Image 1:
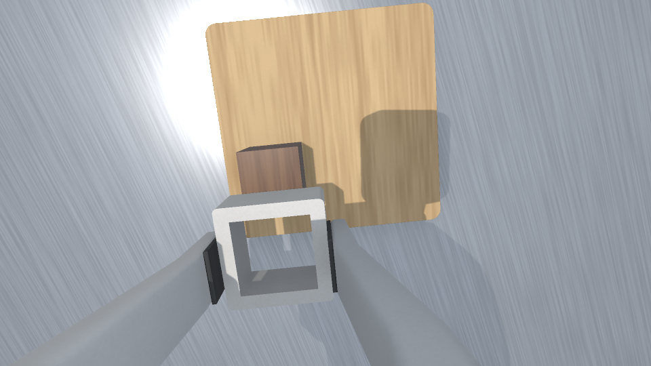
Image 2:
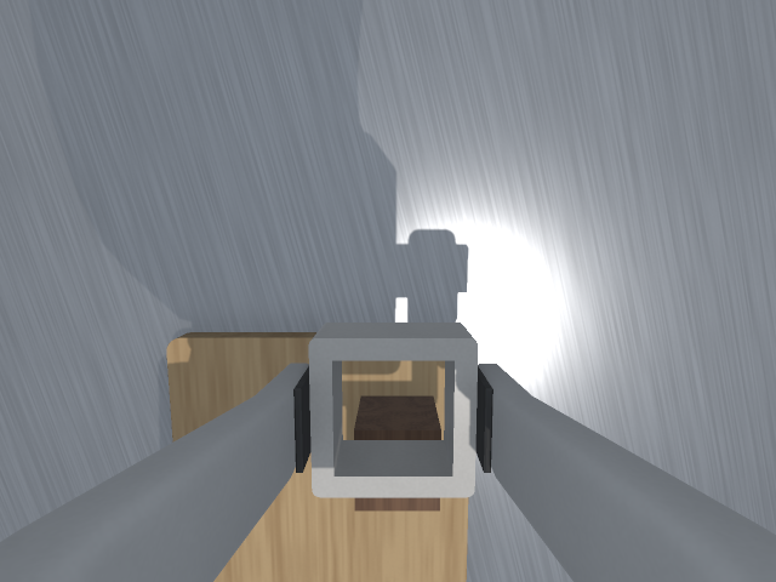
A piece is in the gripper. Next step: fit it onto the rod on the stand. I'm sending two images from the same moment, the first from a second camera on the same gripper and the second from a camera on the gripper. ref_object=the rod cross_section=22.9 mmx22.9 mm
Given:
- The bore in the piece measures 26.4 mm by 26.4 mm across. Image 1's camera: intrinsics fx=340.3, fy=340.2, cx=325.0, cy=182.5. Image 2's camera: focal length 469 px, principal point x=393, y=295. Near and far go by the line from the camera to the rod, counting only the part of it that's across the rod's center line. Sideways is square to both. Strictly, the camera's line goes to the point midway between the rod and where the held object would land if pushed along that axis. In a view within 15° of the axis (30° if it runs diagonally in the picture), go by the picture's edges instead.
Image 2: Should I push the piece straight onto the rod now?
Not yet. Move the piece 22.2 mm away from the camera. Then push it straight on.
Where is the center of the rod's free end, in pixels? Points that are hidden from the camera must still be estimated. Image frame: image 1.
x=270, y=180
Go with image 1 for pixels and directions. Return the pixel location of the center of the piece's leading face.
x=280, y=236
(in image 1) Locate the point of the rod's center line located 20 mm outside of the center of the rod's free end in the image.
x=261, y=191
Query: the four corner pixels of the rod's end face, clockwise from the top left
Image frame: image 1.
x=235, y=152, x=297, y=146, x=304, y=206, x=244, y=212
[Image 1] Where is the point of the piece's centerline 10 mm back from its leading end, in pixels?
x=277, y=246
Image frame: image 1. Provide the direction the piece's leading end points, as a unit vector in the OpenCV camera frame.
[-0.02, -0.20, 0.98]
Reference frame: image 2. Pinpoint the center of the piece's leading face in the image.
x=393, y=391
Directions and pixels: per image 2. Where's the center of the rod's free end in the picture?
x=397, y=471
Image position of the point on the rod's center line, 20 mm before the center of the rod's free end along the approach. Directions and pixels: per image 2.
x=398, y=517
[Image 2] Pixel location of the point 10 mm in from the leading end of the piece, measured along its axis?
x=393, y=405
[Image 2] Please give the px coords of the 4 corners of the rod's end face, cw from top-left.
x=353, y=430, x=441, y=430, x=440, y=511, x=354, y=511
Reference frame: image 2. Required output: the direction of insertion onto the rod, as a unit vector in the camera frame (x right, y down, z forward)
[0.00, -0.14, 0.99]
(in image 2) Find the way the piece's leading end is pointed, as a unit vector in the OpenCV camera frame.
[0.00, -0.13, 0.99]
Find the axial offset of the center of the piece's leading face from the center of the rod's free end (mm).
0.5 mm
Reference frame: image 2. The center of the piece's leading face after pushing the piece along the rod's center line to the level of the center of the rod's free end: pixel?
x=393, y=390
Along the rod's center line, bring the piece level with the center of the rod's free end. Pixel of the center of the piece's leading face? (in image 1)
x=280, y=235
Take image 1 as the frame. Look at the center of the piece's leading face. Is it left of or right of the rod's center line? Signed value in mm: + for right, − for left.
+12.6
